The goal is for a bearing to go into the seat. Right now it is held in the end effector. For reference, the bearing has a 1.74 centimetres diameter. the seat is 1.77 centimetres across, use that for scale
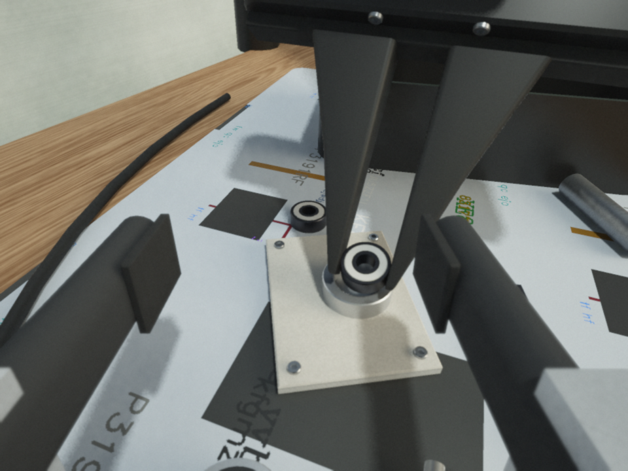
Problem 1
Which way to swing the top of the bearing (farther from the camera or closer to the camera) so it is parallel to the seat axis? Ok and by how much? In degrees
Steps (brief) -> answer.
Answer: Leading end at (365, 271)
10 mm back along its center line: (365, 256)
If it were straight, that would be at (368, 250)
The difference has a component of 5.6 px closer to the camera
At about 1.98 px/mm, that's 5.6 / 1.98 = 2.8 mm
Its top leans asin(2.8 / 10) = 16° that way, so its leading end points farther from the camera
Answer: Farther, 16 degrees
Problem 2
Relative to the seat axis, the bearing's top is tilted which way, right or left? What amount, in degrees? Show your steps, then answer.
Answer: Leading end at (365, 271)
10 mm back along its center line: (365, 256)
If it were straight, that would be at (368, 250)
The difference has a component of 1.6 px left
At about 2.99 px/mm, that's 1.6 / 2.99 = 0.5 mm
Its top leans asin(0.5 / 10) = 3° that way, so its leading end points right
Answer: Left, 3 degrees
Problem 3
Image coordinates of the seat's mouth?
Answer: (358, 276)
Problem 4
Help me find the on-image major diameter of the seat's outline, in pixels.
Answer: 49 px
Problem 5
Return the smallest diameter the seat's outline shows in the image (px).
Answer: 35 px
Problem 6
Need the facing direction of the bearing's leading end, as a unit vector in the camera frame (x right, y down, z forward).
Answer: [0.08, 0.57, 0.82]
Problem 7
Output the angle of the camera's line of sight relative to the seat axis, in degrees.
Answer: 45 degrees
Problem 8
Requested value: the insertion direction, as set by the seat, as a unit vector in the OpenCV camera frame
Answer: [-0.03, 0.77, 0.64]
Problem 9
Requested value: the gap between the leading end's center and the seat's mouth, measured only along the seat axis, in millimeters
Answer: 3.8 mm
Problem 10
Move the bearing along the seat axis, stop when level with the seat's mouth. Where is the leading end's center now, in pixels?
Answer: (363, 278)
